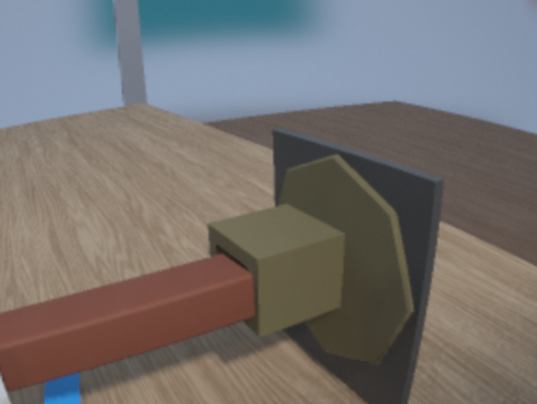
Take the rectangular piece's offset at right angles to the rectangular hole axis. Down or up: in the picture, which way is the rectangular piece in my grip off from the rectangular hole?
down
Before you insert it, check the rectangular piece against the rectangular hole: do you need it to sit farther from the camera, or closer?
Farther
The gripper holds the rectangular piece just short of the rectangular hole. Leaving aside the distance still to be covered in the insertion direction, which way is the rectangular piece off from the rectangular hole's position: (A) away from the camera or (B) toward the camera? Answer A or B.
B
